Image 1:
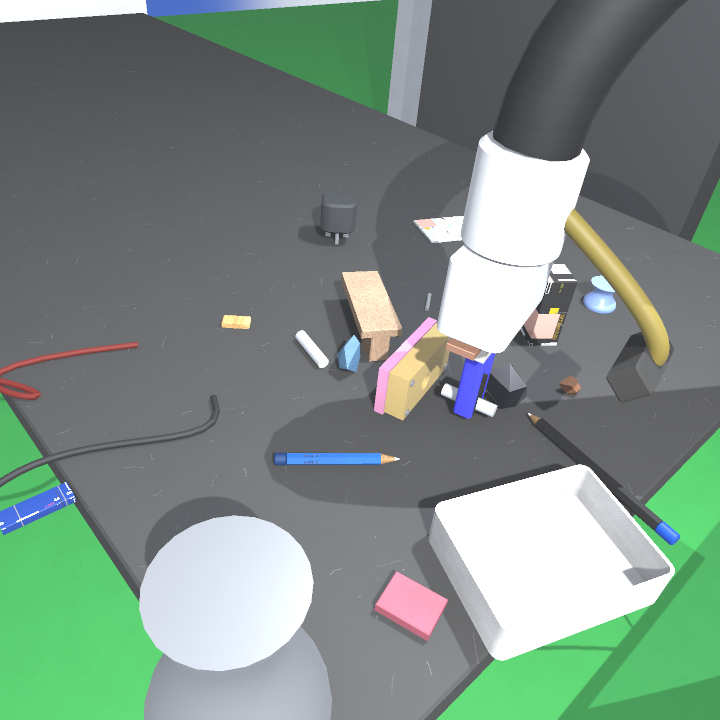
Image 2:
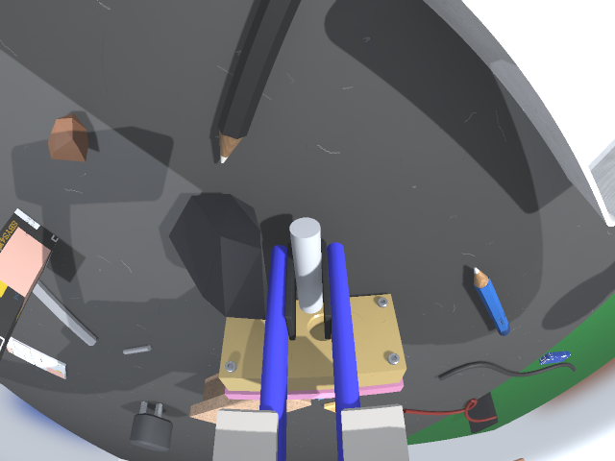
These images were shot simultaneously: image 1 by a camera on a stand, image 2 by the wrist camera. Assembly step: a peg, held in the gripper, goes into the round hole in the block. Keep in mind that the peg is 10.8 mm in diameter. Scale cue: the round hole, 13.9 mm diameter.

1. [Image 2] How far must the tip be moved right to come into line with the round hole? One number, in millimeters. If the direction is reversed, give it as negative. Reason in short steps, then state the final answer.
Tip at (310, 303), round hole at (323, 327)
Gap along the axis ≈ 15.9 mm
Pushed straight in, it lands at (312, 321)
Its miss has a component of 10.4 px left
Scale that way ≈ 2.04 px/mm
Offset = 10.4 / 2.04 = 5.1 mm
So: +5.1
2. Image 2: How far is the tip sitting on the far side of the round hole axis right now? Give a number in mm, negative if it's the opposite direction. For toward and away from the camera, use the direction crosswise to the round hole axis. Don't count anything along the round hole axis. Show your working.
Image 2: tip at (310, 303), round hole at (323, 327)
Image 1: tip at (443, 389), round hole at (425, 381)
Let g be the gap along the axis, d the offset away from image 2's camera, and s the offset to the right in image 2
s ≈ -5.1 mm
In image 2 it looks 10.9 mm out along the axis: 0.5 g + 0.86 d + 0.03 s = 10.9
In image 1 it looks 16.9 mm out along the axis: 0.96 g + 0.17 d - 0.2 s = 16.9
Solving: g = 15.9 mm, d = 3.6 mm
So: +3.6
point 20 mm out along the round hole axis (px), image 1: (446, 391)
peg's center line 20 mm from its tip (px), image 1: (465, 398)
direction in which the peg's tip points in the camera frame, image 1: [-0.85, -0.38, 0.37]
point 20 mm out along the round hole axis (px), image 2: (322, 304)
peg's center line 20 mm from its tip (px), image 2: (308, 276)
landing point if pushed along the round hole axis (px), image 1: (427, 381)
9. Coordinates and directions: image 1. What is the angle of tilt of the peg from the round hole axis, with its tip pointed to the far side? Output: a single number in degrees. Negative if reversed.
0
